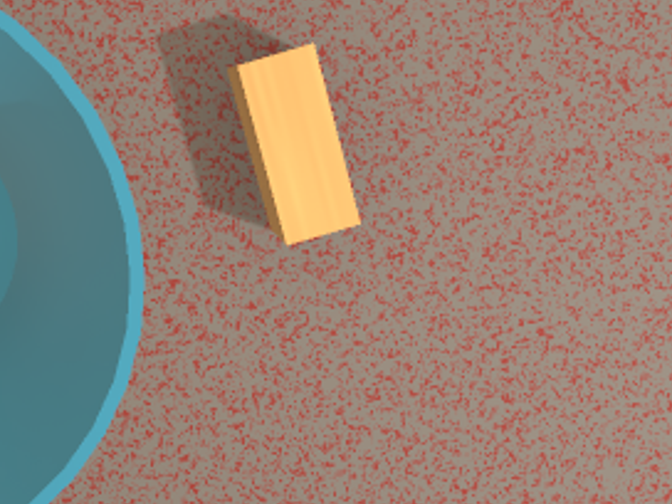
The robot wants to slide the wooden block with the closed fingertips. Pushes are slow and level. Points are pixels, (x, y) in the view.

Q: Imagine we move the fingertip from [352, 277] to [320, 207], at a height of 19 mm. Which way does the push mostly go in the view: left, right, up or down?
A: up

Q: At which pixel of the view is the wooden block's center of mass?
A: [291, 143]

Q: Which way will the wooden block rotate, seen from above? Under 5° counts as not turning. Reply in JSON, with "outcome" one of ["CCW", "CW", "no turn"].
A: {"outcome": "no turn"}
